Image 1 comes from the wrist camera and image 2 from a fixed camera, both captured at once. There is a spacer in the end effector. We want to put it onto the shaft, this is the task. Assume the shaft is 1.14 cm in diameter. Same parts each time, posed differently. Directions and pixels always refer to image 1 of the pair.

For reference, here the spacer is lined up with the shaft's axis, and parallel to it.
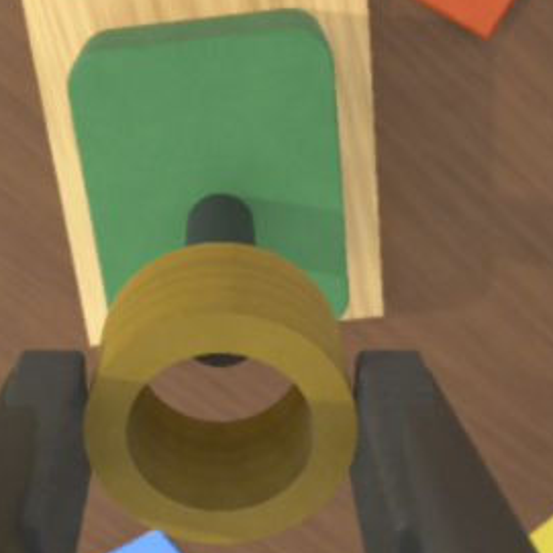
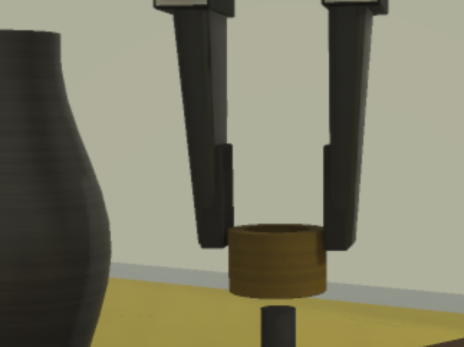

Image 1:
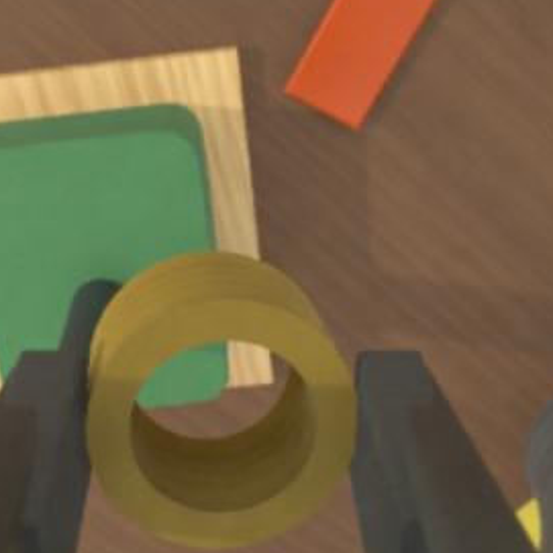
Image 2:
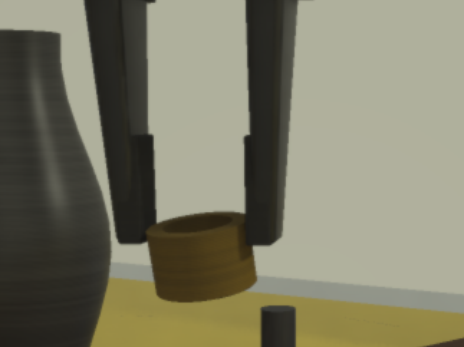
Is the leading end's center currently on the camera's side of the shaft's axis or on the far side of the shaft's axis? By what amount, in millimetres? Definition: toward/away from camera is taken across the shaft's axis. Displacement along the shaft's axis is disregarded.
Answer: 18.0 mm to the camera's side

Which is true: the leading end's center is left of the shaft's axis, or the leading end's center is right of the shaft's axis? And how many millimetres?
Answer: 17.1 mm right

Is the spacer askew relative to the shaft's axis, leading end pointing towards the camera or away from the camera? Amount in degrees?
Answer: 8° away
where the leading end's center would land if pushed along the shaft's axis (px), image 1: x=209, y=331
